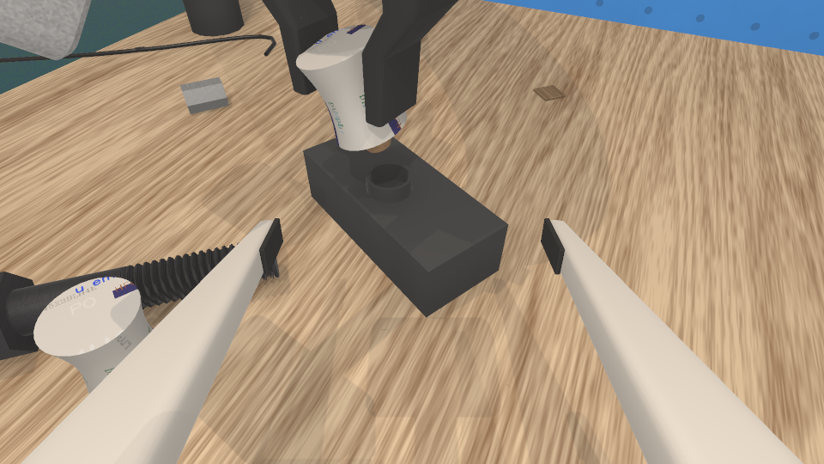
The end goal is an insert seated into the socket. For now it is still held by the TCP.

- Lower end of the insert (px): (379, 145)
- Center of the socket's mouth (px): (389, 174)
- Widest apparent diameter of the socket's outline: 40 px
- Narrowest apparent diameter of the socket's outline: 24 px
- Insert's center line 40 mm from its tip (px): (341, 59)
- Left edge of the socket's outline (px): (369, 175)
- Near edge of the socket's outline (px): (389, 187)
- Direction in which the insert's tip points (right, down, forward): [0.31, 0.67, 0.67]
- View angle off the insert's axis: 59 degrees
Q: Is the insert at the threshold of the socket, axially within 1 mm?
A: No
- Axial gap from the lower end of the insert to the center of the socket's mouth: 19.1 mm
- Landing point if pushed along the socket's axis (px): (380, 180)
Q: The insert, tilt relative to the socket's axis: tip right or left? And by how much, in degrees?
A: Right, 18 degrees
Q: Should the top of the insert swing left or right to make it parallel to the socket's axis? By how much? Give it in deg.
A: Right, 18 degrees
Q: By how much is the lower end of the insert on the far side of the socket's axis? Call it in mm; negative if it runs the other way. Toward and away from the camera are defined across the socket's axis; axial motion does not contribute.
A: -3.8
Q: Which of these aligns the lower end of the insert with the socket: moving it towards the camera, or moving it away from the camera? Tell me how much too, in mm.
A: Away, 3.8 mm
